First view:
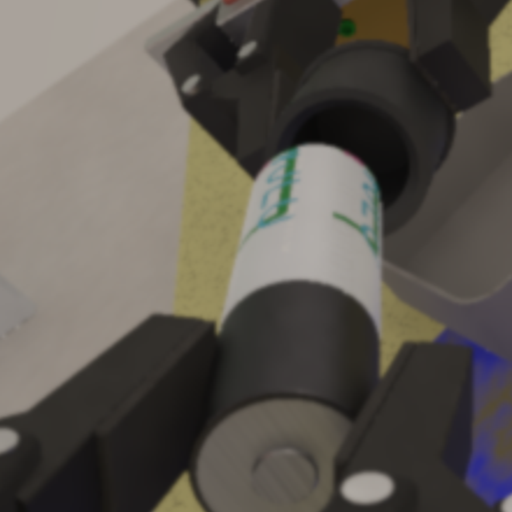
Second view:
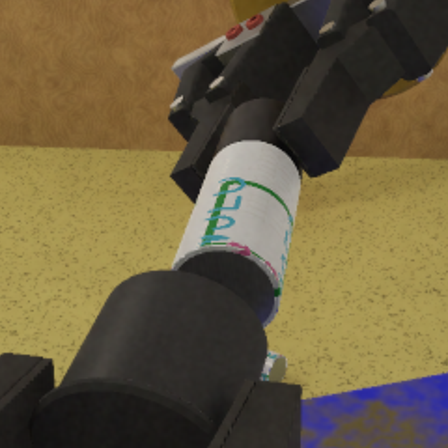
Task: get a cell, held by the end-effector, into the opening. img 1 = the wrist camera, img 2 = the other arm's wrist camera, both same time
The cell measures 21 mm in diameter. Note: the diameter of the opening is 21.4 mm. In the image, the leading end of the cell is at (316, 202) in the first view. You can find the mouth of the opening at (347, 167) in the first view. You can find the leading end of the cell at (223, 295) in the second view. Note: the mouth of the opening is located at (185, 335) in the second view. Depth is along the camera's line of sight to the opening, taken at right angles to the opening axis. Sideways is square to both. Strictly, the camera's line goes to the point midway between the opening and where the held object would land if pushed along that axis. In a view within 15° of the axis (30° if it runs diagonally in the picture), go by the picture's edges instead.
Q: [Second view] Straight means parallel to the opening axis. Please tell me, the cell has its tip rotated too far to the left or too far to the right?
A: Too far to the right.
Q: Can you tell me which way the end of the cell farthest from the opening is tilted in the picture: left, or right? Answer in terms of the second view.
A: Left
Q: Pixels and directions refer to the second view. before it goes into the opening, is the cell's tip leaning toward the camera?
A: yes
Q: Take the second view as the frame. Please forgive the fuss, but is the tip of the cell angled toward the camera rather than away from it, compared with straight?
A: Yes
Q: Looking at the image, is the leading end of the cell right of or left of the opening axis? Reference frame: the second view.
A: Right
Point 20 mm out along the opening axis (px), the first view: (322, 212)
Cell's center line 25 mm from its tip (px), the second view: (241, 227)
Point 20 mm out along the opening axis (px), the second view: (216, 262)
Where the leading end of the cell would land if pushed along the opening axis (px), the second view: (205, 338)
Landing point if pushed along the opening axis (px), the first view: (330, 177)
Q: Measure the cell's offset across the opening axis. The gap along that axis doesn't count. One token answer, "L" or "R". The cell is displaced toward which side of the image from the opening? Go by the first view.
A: L
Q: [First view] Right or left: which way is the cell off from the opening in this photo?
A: It's off to the left.
